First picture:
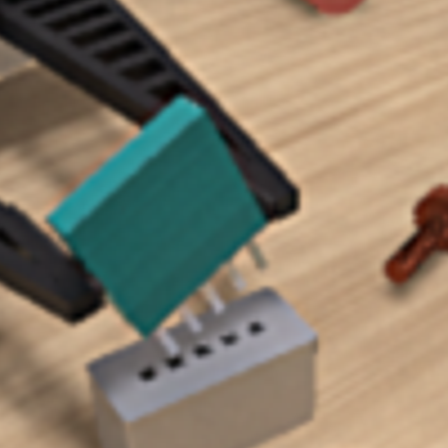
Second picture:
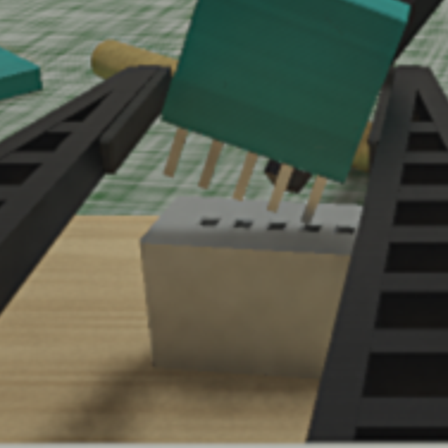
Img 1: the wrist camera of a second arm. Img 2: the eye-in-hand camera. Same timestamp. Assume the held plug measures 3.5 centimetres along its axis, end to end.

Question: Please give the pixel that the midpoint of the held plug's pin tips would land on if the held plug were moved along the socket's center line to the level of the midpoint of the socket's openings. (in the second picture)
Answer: (240, 230)
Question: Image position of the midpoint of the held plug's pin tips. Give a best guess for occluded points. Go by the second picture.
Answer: (238, 197)
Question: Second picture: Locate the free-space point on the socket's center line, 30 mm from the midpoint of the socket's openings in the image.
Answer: (264, 25)
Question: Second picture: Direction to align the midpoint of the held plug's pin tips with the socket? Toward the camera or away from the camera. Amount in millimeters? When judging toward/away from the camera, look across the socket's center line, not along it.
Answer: away, 1 mm
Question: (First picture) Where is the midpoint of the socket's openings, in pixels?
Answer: (202, 349)
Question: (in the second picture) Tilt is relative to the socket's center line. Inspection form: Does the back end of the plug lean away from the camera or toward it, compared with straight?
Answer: The back end leans 9° toward the camera.
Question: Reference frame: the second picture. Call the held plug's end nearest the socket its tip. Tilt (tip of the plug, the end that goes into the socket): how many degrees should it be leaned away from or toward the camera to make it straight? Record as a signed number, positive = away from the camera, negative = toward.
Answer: -9°
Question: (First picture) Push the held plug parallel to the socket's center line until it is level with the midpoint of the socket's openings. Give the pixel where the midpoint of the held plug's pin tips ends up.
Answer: (219, 331)
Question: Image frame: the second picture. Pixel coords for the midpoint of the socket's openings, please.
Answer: (276, 224)
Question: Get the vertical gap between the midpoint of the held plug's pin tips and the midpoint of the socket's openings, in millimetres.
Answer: 5 mm
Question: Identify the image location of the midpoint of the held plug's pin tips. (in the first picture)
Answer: (218, 307)
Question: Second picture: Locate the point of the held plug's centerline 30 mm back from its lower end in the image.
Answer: (302, 12)
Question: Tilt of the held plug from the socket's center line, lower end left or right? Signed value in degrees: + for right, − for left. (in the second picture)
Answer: -20
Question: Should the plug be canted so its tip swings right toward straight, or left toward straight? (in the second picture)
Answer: Right
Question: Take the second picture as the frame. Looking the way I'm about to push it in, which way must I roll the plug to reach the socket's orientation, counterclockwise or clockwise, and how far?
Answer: Clockwise, 7°.
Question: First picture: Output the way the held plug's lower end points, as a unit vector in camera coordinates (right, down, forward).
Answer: [0.37, 0.48, 0.80]
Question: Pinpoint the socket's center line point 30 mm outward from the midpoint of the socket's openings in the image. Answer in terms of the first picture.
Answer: (191, 200)
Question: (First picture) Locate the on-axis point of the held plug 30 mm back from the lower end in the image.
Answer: (139, 186)
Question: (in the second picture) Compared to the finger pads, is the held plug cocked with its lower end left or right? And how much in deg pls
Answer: left, 21°
